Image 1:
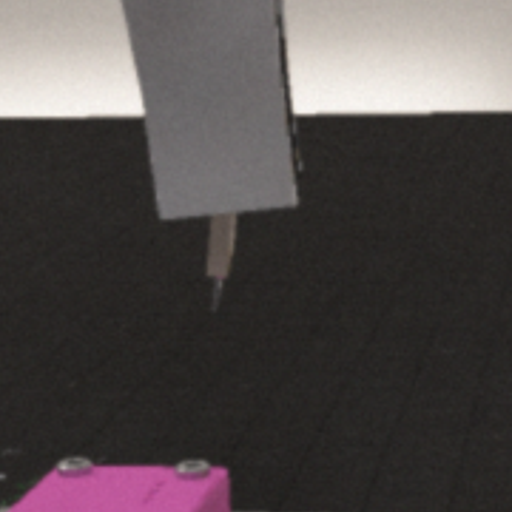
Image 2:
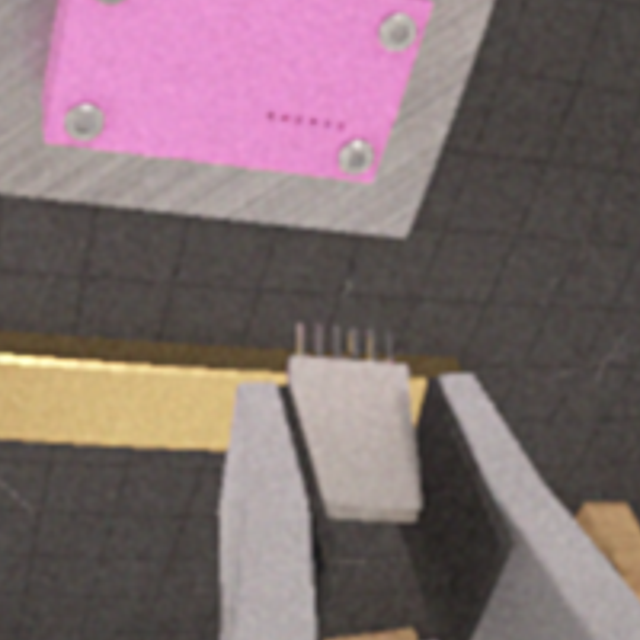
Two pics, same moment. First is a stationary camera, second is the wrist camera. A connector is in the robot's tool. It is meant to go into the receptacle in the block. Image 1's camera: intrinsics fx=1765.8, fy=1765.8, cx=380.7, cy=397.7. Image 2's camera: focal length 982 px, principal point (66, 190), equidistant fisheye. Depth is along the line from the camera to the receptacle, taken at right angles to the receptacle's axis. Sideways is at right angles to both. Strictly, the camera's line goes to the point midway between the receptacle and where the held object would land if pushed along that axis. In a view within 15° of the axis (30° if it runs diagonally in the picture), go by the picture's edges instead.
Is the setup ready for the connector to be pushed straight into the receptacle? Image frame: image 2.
No. Tilt the connector's back end 14° right, pivoting on its tip. Twist it 9° clockwise, as seen from its back end. Shift the connector 8.5 mm right and 10.8 mm closer to the camera. Then push it straight in.
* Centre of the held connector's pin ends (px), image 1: (217, 296)
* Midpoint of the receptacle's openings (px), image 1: (154, 491)
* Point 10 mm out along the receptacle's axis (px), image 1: (151, 439)
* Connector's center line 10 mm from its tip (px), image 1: (221, 245)
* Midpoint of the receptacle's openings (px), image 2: (306, 121)
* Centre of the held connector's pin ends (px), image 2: (344, 329)
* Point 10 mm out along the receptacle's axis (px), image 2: (322, 151)
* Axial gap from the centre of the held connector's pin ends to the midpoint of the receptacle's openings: 36.9 mm
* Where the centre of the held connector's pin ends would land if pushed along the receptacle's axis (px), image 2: (285, 191)
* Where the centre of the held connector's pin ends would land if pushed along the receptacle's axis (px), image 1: (226, 492)
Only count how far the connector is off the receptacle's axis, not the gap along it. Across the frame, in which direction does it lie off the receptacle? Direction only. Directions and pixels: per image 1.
right
